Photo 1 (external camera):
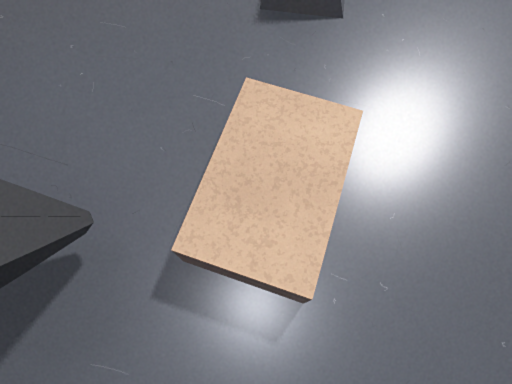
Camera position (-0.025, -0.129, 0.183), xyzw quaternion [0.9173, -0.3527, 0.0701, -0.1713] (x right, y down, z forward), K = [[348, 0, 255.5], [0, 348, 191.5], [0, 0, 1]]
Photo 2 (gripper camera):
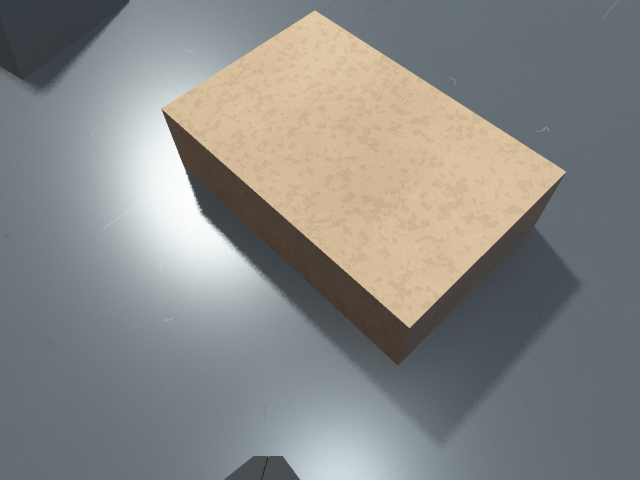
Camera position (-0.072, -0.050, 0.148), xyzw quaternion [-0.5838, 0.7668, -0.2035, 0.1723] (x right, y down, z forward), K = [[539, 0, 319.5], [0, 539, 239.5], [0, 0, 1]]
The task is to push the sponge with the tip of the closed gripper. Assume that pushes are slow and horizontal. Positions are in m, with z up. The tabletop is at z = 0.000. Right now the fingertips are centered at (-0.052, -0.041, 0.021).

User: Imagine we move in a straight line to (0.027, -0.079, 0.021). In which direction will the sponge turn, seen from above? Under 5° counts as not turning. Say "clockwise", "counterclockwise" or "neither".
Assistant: neither
